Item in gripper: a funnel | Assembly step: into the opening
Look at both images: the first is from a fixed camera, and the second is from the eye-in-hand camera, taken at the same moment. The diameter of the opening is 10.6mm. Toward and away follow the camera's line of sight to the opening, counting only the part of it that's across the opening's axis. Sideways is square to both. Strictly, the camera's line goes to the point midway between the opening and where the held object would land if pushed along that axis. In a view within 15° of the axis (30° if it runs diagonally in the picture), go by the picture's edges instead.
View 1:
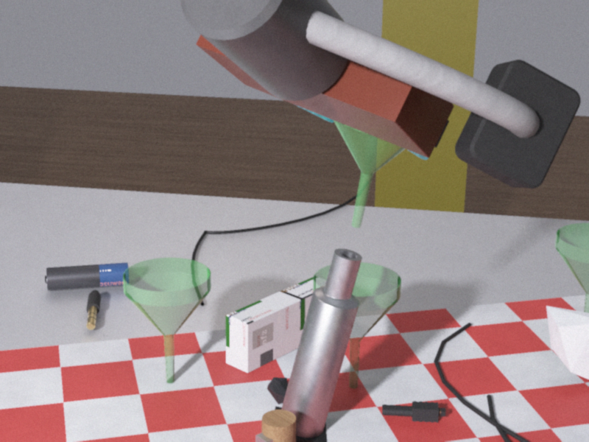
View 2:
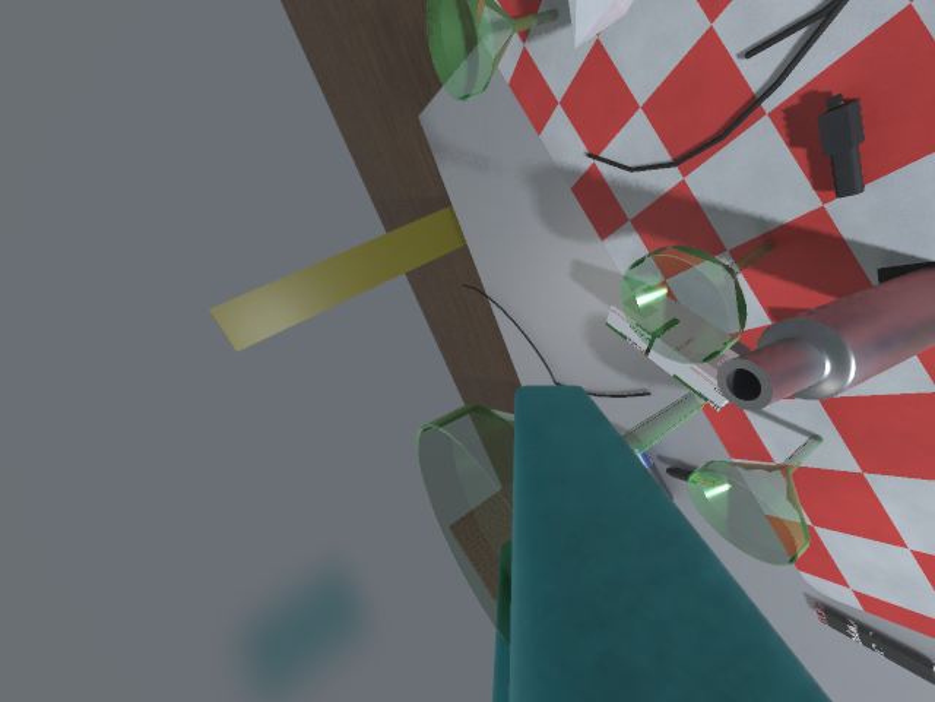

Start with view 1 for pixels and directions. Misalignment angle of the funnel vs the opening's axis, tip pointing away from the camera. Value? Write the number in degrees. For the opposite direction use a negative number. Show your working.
If it were straight, the funnel would be seen about 71° from end-on
It's seen about 63° from end-on
Its back end leans 71 - 63 = 8° toward the camera, so its tip points away from the camera
So: 8
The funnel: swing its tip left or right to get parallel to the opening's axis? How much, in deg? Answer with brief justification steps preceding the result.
Tip at [356, 225]
50 mm back along its center line: [372, 147]
If it were straight, that would be at [378, 145]
The difference has a component of 5.2 px left
At about 1.78 px/mm, that's 5.2 / 1.78 = 2.9 mm
Its back end leans asin(2.9 / 50) = 3° that way, so its tip points right
So: left, 3°
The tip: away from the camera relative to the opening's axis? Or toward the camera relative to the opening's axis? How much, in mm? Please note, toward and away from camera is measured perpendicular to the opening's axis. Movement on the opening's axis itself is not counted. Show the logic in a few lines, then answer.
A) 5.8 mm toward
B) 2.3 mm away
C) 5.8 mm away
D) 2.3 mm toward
View 1: tip at [356, 225], opening at [348, 254]
View 2: tip at [695, 400], opening at [743, 384]
Let g be the gap along the axis, d the offset away from view 1's camera, and s the offset to the right in view 1
s ≈ -0.1 mm
In view 1 it looks 17.4 mm out along the axis: 0.94 g + 0.35 d = 17.4
In view 2 it looks -1.3 mm across the axis (down is positive): -0.61 d - 0.79 s = -1.3
Solving: g = 17.7 mm, d = 2.3 mm
So: B
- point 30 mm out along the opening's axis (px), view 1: [361, 207]
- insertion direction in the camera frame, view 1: [-0.23, 0.91, 0.34]
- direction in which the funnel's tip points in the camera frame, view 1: [-0.16, 0.88, 0.46]
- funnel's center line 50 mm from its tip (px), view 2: [576, 481]
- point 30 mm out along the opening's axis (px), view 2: [672, 415]
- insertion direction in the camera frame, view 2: [0.91, -0.26, 0.33]
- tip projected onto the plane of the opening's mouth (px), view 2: [735, 383]
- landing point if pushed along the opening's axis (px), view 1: [348, 253]
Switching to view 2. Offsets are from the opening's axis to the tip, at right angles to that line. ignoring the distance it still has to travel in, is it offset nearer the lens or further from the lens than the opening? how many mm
further from the lens, 1.9 mm
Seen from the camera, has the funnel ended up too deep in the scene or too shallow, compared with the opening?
Too deep
